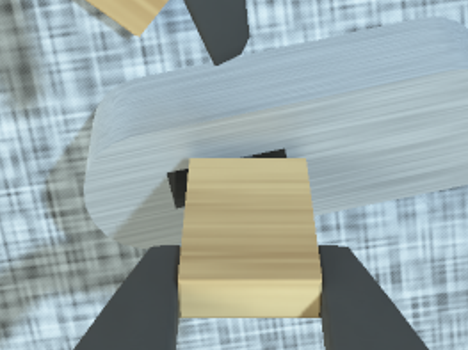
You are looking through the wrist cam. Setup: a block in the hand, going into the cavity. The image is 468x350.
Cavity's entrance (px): (229, 178)
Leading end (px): (247, 173)
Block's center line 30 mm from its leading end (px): (249, 263)
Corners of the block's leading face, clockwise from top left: (189, 156), (305, 156), (305, 188), (190, 188)
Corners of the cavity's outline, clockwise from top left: (166, 172), (285, 148), (292, 184), (175, 208)
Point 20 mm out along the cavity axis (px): (236, 241)
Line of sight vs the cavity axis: 27°
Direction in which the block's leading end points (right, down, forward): [0.00, -0.40, 0.92]
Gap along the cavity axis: 3.1 mm
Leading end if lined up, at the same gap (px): (230, 187)
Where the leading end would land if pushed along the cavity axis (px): (246, 164)
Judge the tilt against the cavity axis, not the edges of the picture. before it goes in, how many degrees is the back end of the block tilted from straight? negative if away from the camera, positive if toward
+3°
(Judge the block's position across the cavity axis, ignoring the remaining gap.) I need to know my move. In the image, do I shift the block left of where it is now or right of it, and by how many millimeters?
Left of it, 2.9 mm
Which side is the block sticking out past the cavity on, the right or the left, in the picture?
right
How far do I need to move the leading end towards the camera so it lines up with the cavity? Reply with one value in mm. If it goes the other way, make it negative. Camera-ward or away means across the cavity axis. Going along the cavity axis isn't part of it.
-2.2
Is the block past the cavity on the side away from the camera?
No
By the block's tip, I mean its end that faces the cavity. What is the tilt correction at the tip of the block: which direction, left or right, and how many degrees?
Left, 3°
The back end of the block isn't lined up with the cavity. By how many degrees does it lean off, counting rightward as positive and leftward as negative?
-3°
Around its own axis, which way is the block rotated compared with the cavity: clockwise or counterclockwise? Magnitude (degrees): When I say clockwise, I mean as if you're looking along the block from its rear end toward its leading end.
Clockwise, 12°
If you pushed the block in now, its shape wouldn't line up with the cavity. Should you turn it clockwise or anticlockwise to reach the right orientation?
Turn it anticlockwise.
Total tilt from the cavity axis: 4°
